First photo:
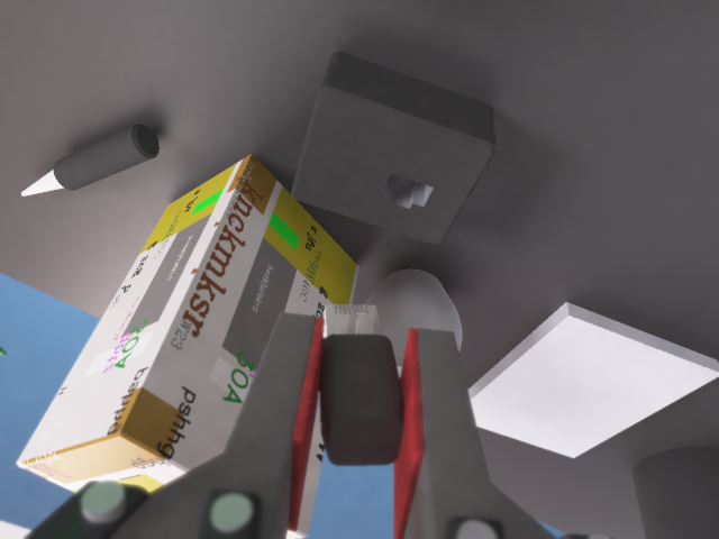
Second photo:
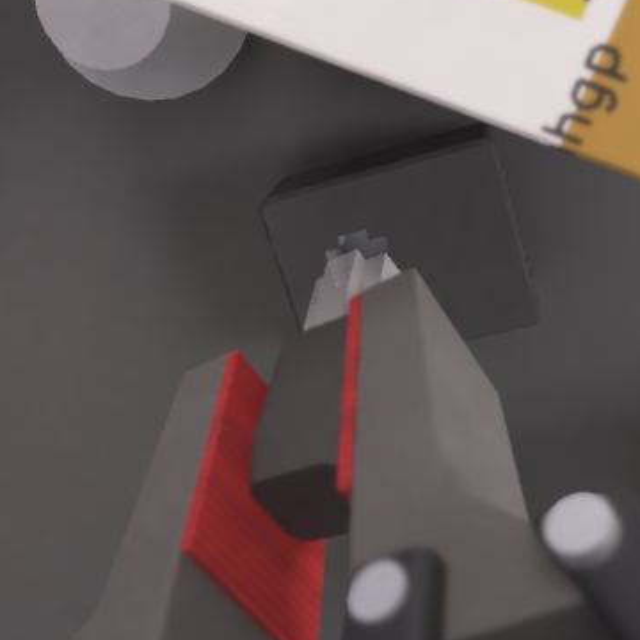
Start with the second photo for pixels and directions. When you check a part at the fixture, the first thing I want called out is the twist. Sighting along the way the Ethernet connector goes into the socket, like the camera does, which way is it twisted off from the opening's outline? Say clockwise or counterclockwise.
counterclockwise

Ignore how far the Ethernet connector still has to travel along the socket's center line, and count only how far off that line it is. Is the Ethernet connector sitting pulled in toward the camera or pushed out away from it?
Pulled in toward the camera, 11.3 mm.

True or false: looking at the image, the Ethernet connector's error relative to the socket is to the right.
True

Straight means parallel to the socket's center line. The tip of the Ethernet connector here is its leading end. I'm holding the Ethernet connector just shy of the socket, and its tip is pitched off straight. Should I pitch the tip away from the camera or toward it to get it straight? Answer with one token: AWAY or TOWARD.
AWAY

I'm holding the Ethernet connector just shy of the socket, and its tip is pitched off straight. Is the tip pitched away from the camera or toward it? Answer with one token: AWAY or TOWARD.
TOWARD
